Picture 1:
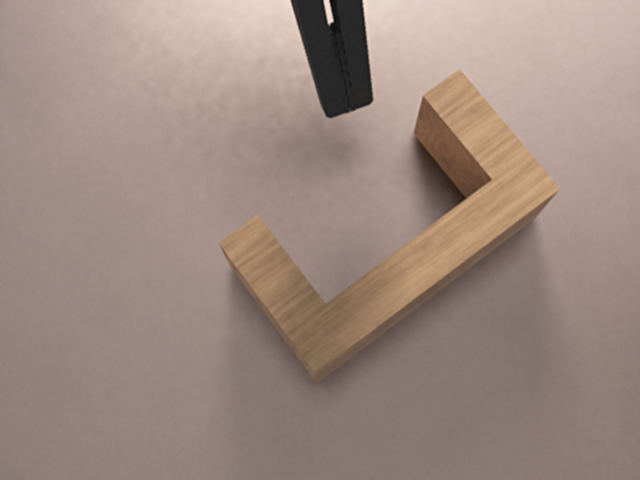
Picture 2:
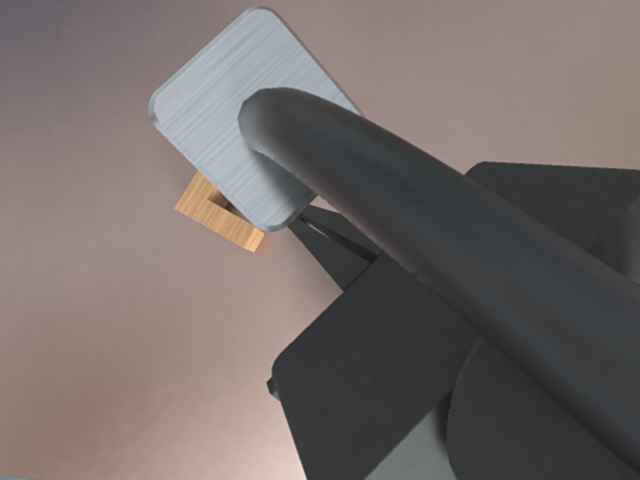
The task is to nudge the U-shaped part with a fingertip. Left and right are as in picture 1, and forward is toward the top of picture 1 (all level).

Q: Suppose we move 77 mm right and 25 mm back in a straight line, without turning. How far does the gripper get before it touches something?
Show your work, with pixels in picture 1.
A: Path of the gripper's tip: (347, 107) to (602, 184)
Height above the table: 27 mm to 27 mm
After 18 mm, a finger hits the U-shaped part at (423, 95).
Answer: About 18 mm
